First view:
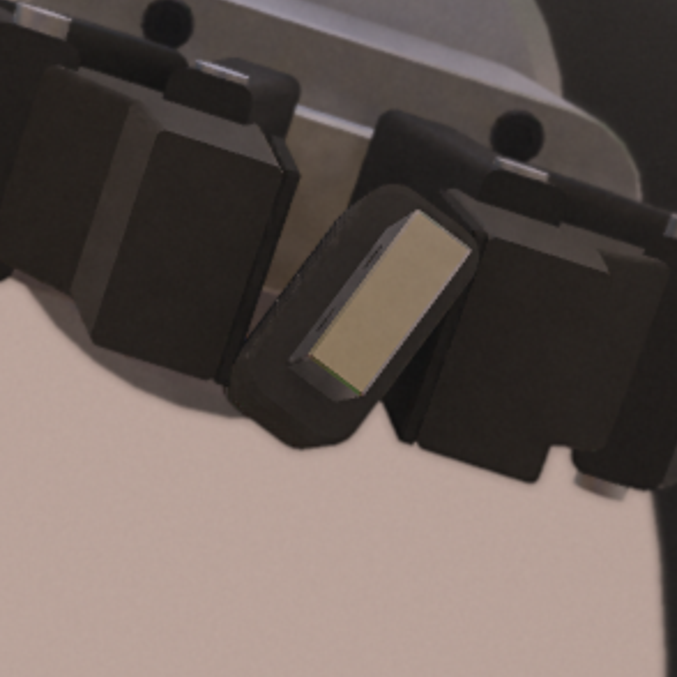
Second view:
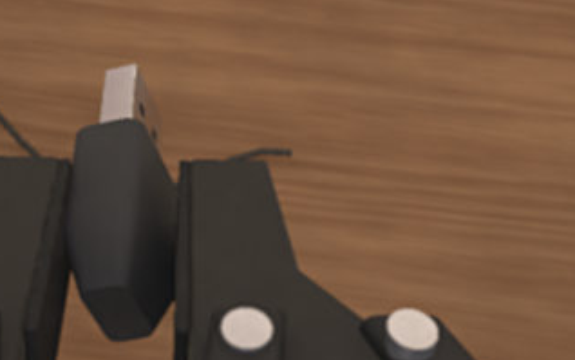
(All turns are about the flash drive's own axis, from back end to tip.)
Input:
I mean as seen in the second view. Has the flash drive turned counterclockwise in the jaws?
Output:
Yes

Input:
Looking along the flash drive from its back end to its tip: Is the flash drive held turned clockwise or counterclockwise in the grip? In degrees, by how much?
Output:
Counterclockwise, 19.2°

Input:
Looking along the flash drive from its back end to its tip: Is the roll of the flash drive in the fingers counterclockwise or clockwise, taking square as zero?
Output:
Counterclockwise
